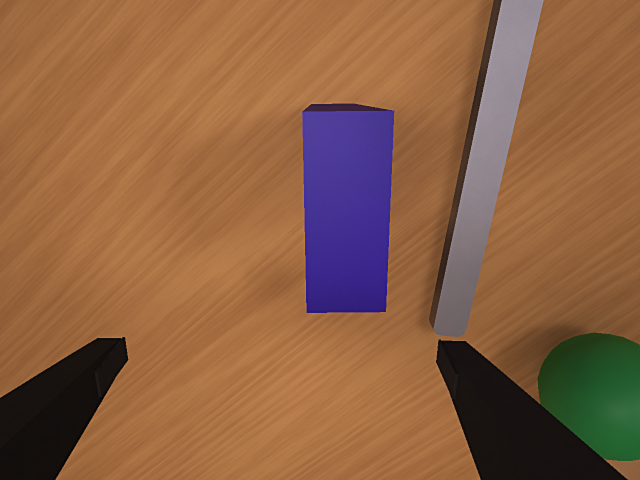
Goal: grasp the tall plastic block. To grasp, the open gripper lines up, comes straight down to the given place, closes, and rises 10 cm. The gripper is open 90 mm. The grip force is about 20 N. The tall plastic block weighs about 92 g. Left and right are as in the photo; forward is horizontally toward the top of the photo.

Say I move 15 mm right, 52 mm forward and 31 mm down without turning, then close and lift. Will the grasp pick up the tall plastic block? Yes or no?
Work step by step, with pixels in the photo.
Open fingertips: (193, 155) and (472, 157)
Their height above the table: 66 mm
Way in: clear.
The fingers overlap it by 47 mm from their tips.
Width at the pads: 19 mm
Once gripped, the pads press on it head-on.
Weight: about 92 g
Center of mass: (337, 176), 8 mm horizontally from the middle of where it's gripped
The pads can hold that.
Answer: Yes

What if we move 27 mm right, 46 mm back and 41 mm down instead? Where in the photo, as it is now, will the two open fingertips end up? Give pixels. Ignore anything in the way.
(249, 392) and (467, 393)

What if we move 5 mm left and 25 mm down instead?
(143, 308) and (404, 310)
